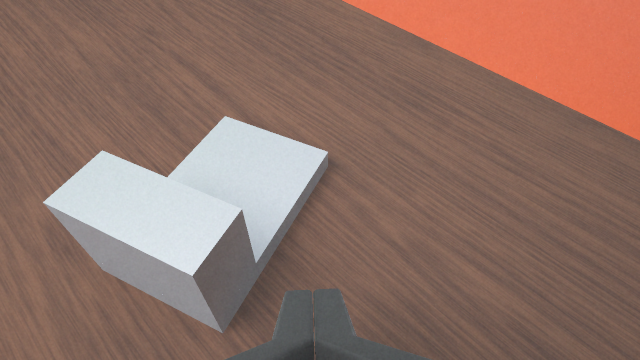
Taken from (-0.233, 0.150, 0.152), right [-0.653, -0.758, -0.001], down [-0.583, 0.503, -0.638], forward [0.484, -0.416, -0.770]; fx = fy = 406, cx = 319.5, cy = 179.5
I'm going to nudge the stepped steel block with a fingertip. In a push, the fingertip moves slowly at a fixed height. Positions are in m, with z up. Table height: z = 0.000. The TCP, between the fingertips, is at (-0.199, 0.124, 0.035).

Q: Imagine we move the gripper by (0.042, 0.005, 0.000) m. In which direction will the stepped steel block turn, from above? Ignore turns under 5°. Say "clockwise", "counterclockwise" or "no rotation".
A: no rotation

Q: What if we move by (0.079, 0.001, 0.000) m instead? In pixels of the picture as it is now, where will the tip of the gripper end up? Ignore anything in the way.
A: (178, 170)

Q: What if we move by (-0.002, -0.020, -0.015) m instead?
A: (364, 308)

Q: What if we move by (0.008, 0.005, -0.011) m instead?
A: (285, 331)

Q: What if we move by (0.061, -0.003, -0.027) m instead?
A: (223, 232)

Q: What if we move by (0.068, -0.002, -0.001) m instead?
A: (199, 184)
